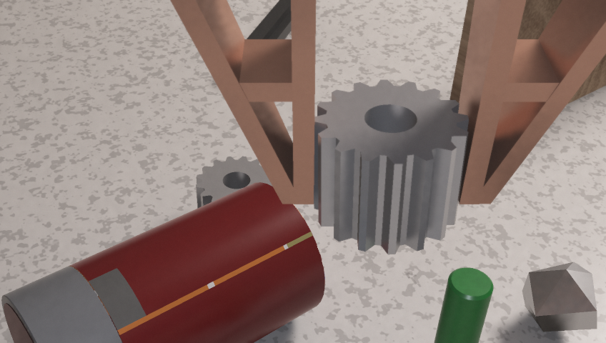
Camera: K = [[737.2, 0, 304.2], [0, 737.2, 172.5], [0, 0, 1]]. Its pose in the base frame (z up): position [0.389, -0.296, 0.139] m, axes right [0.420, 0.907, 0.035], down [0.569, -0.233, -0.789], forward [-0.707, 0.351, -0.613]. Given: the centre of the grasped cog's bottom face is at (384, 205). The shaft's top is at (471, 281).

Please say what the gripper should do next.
Swing the grasped cog's top 3 degrees right, pivoting on its bottom. Shift the grasped cog 15 mm right and 3 mm towards the camera. Then push it straight on.

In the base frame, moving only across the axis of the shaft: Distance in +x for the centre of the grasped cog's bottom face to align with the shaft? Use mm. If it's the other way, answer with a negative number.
12

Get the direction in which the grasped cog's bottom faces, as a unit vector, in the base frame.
[0.04, 0.04, -1.00]

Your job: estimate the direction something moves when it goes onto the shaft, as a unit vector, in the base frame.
[0.00, 0.00, -1.00]

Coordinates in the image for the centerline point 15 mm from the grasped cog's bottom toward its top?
(390, 123)

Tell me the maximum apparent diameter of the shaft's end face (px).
40 px

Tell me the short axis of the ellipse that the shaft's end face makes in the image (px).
27 px

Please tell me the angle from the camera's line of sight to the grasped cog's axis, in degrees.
51 degrees

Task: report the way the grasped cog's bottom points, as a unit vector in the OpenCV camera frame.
[0.01, 0.80, 0.60]

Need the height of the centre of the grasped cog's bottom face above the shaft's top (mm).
10 mm

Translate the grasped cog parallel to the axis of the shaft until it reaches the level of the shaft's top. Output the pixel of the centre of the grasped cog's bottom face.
(378, 250)

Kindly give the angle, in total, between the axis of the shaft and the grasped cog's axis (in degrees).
3 degrees
